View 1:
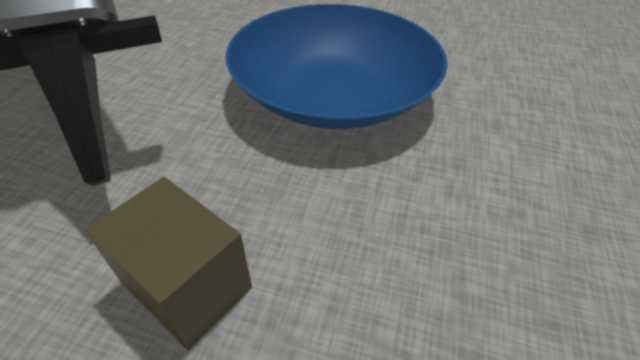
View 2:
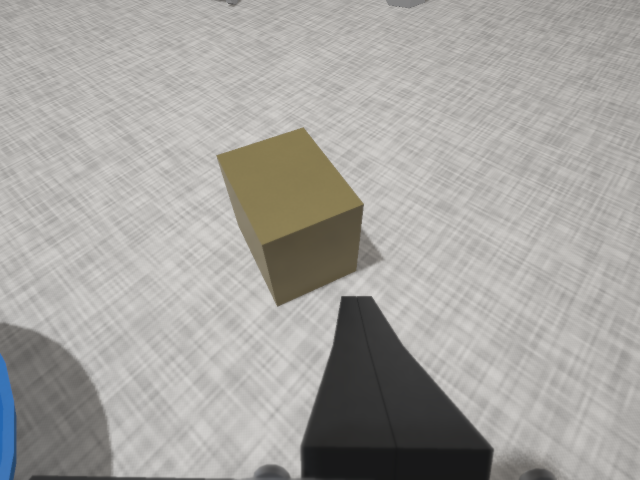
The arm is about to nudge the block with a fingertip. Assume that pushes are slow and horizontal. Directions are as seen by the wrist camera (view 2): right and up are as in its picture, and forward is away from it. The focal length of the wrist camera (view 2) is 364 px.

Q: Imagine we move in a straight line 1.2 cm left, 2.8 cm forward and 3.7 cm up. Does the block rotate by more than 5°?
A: Yes
